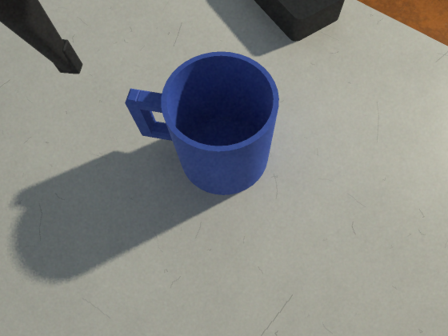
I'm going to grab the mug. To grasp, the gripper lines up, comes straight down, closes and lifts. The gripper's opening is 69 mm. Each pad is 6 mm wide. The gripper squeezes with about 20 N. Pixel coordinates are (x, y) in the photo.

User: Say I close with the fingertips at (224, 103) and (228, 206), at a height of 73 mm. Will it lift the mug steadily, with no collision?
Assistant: Yes.
